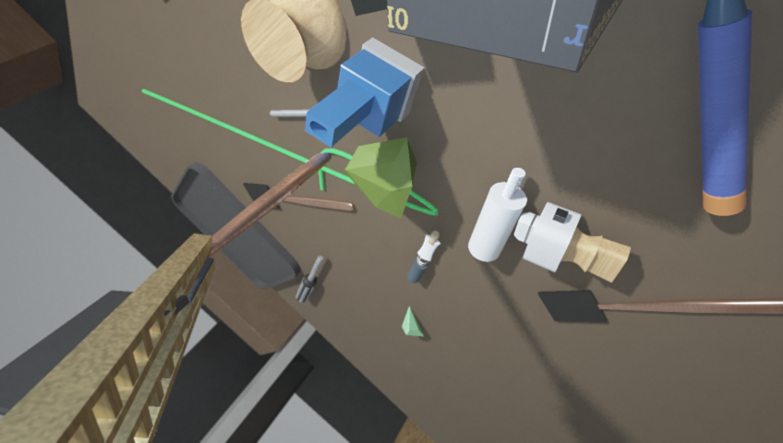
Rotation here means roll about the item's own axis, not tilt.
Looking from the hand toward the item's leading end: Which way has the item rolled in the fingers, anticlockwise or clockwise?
Anticlockwise
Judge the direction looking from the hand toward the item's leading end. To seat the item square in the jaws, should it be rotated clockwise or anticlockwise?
Clockwise
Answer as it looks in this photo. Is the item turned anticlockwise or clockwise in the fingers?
Anticlockwise
